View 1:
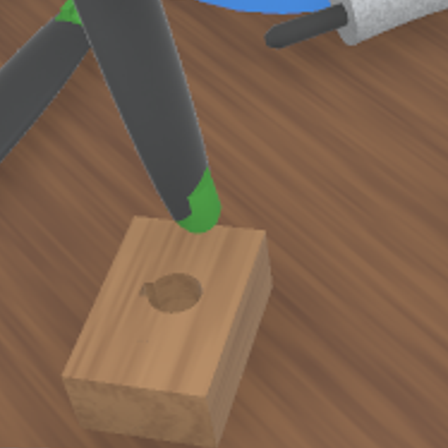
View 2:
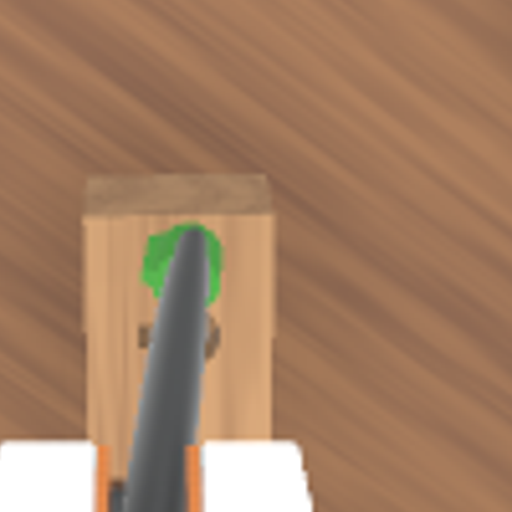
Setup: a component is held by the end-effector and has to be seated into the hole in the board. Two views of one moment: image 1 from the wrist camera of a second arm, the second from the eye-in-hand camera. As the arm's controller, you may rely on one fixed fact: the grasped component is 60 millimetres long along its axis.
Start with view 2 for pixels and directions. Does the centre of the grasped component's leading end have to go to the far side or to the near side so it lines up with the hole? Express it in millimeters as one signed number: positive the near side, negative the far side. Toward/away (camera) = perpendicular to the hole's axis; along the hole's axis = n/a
-12

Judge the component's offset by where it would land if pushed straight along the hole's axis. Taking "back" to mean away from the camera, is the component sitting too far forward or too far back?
too far forward

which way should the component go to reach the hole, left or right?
left

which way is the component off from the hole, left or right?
right

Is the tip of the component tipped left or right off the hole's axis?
right

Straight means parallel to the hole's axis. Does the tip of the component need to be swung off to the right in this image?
No.

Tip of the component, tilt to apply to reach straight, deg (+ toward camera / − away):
-5.9°

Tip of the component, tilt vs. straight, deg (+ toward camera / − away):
5.9°

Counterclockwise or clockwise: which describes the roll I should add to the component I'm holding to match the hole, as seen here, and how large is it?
Counterclockwise, 10.7°.

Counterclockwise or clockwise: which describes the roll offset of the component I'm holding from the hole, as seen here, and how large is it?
Clockwise, 10.7°.
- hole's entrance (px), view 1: (174, 292)
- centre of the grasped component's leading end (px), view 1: (201, 220)
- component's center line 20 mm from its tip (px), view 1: (160, 113)
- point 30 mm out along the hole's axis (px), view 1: (133, 113)
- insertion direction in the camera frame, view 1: [0.07, 0.57, 0.82]
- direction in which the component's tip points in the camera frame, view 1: [0.19, 0.49, 0.85]
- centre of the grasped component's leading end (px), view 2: (191, 243)
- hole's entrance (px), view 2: (184, 336)
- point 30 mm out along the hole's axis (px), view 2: (191, 493)
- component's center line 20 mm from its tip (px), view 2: (176, 353)
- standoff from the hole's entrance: 3 mm
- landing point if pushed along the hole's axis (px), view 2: (190, 233)
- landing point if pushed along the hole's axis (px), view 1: (203, 233)
